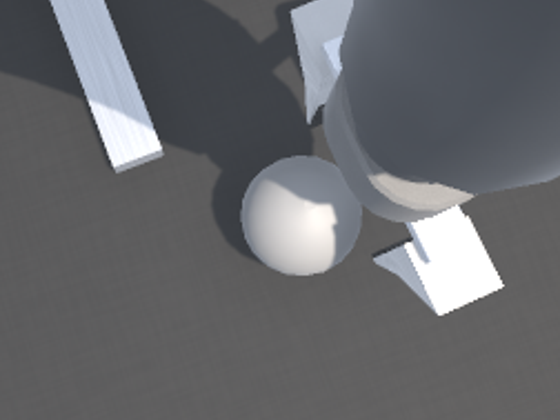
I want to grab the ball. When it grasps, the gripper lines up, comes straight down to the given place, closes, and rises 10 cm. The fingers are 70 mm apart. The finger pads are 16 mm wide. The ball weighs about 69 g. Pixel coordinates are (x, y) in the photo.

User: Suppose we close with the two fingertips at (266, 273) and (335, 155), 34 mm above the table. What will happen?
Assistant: It's held firmly, and lifts cleanly.
